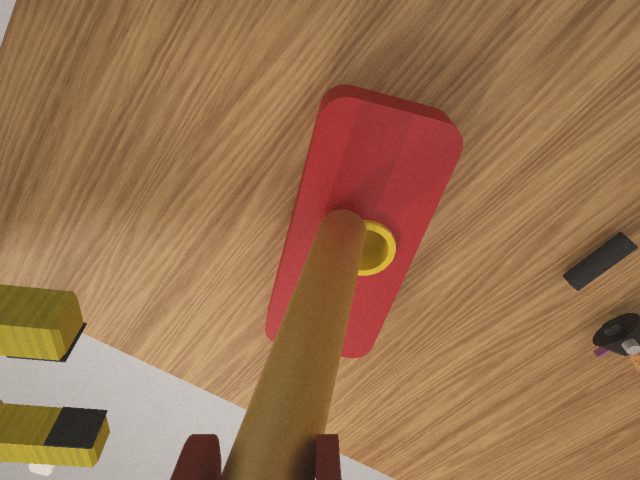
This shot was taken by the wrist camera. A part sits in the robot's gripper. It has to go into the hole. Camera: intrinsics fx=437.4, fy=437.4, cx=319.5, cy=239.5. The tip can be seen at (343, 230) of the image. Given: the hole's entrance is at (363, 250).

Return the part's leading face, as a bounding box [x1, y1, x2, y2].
[320, 209, 366, 249]
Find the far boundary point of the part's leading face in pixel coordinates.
(344, 249)
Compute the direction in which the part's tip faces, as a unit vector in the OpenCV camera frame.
[0.20, -0.52, 0.83]
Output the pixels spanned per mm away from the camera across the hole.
1.9
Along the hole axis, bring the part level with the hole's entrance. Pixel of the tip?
(342, 227)
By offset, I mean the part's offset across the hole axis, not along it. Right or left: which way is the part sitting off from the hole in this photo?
left
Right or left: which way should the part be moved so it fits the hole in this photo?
right
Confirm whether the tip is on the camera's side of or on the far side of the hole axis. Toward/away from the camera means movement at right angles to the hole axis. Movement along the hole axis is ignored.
Camera's side
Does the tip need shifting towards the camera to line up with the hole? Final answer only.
No
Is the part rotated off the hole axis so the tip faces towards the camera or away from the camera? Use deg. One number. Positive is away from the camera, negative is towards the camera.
2
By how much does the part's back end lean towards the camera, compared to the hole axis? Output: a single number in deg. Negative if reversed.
2
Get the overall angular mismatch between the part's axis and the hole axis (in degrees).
10°
